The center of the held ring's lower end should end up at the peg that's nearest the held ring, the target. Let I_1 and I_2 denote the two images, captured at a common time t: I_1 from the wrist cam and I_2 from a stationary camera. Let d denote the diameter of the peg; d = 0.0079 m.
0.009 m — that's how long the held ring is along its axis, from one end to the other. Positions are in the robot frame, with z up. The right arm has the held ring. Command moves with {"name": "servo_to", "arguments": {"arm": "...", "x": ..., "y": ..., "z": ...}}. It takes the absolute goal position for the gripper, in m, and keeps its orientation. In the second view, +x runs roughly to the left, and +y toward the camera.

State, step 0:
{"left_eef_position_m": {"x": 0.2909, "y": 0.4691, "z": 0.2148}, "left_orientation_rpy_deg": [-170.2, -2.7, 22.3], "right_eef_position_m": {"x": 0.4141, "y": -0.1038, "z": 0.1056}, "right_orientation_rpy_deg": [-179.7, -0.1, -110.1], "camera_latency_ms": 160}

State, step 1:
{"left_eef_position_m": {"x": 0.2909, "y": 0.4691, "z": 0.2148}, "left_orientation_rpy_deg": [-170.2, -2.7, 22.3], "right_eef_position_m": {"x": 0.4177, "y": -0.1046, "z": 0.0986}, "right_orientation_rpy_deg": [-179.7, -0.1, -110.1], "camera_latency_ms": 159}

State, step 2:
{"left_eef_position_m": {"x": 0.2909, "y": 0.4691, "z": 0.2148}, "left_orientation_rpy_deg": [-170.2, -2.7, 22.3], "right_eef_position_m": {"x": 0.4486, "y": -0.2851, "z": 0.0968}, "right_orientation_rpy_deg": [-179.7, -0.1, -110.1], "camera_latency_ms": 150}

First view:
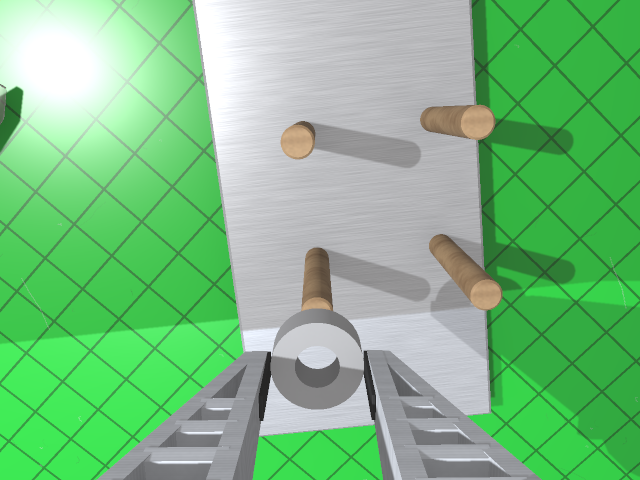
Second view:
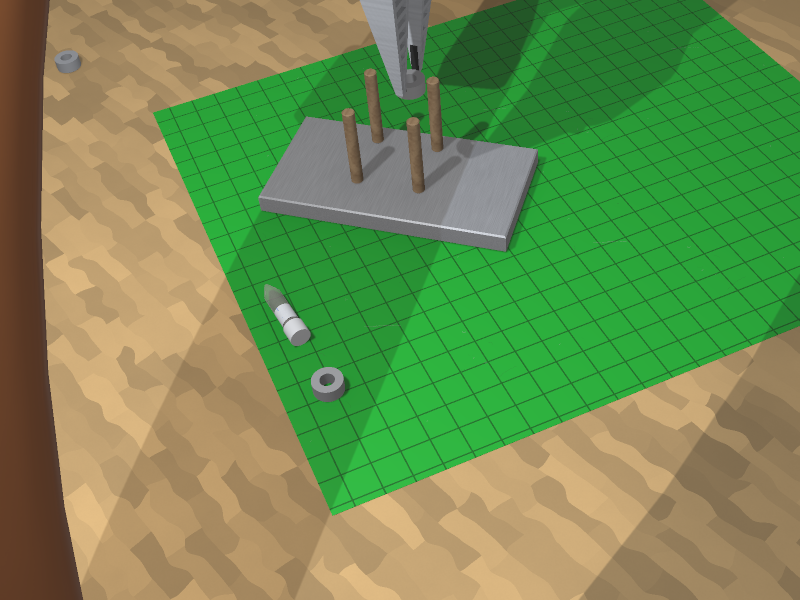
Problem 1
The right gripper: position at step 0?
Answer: {"x": 0.4141, "y": -0.1038, "z": 0.1056}
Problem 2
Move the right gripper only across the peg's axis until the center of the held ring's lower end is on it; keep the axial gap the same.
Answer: {"name": "servo_to", "arguments": {"arm": "right", "x": 0.4486, "y": -0.2851, "z": 0.0968}}
